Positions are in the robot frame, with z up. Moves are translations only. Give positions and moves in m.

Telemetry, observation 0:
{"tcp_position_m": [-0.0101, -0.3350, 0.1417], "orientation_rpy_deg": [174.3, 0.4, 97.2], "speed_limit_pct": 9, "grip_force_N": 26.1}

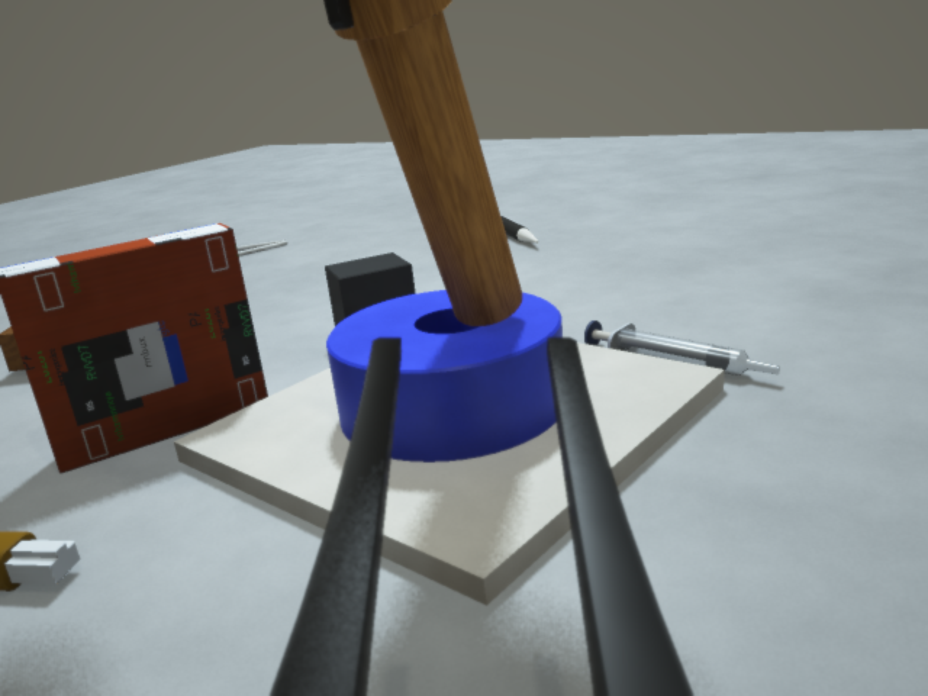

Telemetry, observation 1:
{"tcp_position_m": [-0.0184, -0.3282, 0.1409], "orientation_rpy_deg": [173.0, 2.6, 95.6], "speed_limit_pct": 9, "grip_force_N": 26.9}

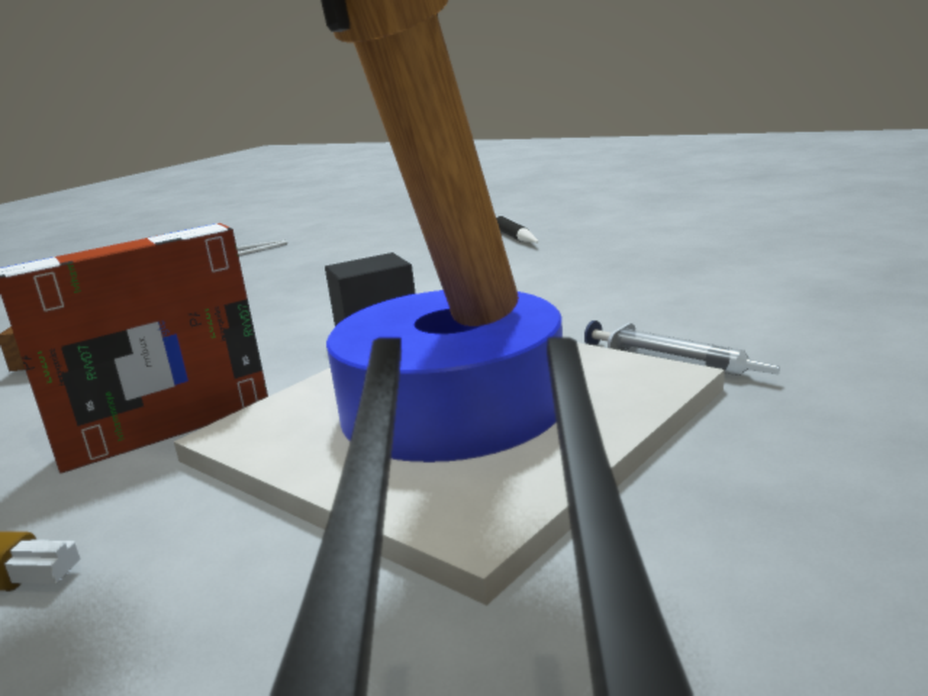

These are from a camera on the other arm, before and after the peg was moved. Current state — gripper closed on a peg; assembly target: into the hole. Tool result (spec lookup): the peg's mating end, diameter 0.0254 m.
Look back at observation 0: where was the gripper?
[-0.0101, -0.3350, 0.1417]
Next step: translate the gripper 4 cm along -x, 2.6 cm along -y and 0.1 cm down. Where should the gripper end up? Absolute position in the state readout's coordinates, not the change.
[-0.0584, -0.3542, 0.1399]
